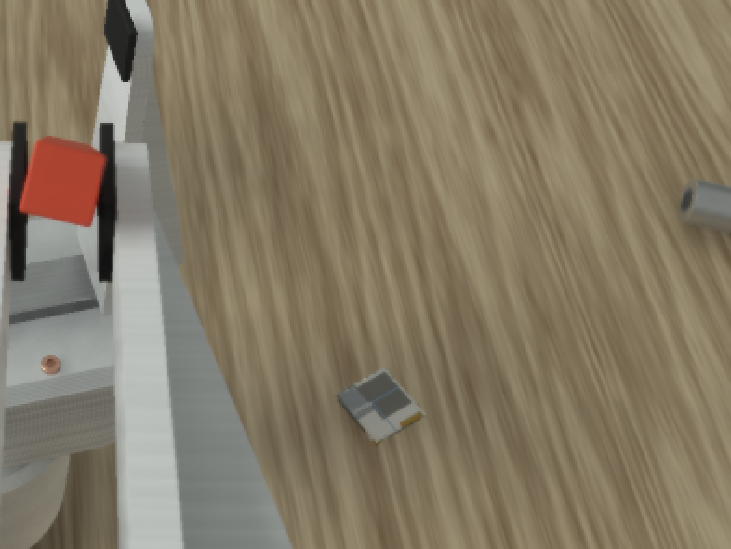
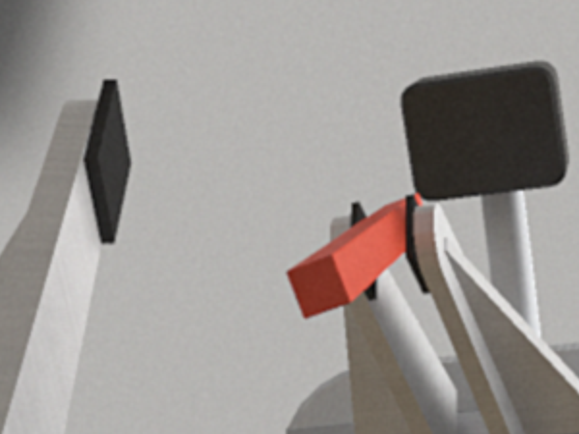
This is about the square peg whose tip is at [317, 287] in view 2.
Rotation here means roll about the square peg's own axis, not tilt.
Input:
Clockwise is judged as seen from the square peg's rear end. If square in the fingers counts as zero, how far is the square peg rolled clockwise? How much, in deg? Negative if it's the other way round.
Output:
+12
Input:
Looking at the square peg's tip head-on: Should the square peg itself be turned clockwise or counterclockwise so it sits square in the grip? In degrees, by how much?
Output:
clockwise, 12 degrees
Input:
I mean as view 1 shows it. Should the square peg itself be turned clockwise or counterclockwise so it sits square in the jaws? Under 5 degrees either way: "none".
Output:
counterclockwise
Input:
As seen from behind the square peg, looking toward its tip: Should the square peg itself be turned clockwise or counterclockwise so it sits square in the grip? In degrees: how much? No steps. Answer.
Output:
counterclockwise, 12 degrees
